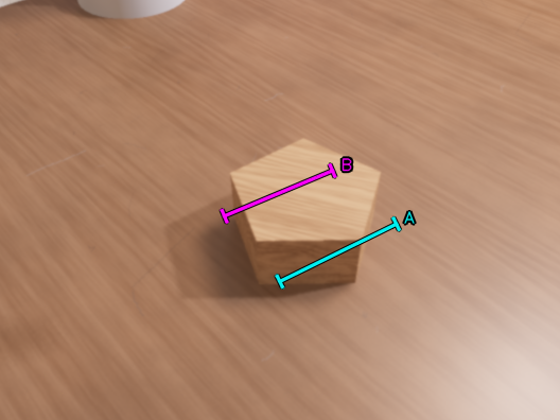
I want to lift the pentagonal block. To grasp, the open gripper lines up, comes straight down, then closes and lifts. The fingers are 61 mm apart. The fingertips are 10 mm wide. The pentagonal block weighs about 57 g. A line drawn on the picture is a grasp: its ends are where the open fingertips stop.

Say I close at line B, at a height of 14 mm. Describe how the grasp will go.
It's held firmly, and lifts cleanly.
